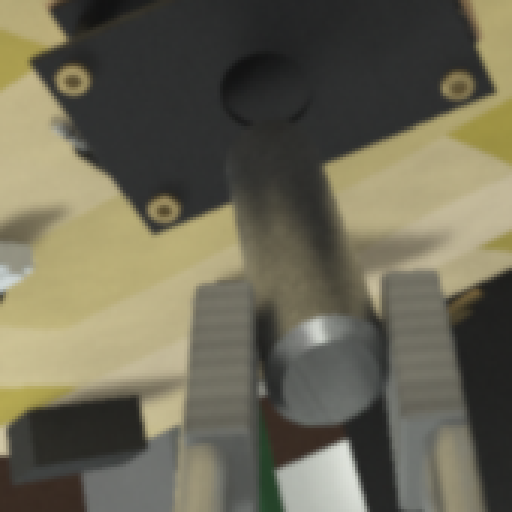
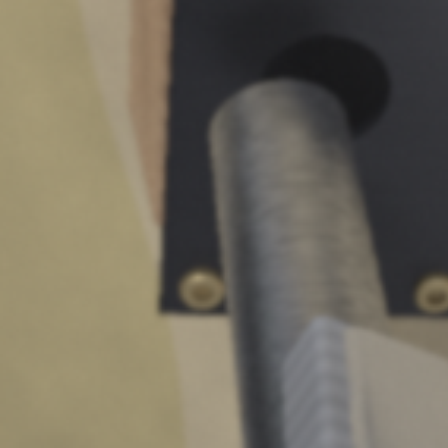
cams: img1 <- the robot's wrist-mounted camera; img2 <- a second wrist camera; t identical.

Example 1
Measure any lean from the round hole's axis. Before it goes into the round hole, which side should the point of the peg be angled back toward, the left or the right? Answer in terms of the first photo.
It should be angled back toward the right.
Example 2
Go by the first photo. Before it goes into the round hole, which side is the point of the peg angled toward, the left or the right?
It's angled toward the left.
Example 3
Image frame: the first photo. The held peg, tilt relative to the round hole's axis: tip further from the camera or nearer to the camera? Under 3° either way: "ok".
Further
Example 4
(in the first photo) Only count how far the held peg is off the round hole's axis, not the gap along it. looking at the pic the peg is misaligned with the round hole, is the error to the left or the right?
to the right
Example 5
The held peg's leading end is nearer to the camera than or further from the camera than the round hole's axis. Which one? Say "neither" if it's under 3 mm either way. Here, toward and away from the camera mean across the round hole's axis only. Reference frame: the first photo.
Further
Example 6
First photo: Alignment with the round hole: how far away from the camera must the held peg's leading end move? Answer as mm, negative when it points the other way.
-6.6
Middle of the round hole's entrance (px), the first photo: (266, 92)
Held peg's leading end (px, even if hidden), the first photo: (271, 156)
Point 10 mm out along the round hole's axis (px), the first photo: (266, 125)
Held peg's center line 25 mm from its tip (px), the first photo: (293, 237)
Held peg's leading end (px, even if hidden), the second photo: (277, 118)
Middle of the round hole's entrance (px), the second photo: (325, 91)
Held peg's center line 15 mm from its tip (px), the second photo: (292, 217)
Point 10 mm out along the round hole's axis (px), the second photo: (331, 139)
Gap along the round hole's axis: 9.4 mm
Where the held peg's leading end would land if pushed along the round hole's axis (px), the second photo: (274, 74)
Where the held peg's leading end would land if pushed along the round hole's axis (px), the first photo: (271, 124)
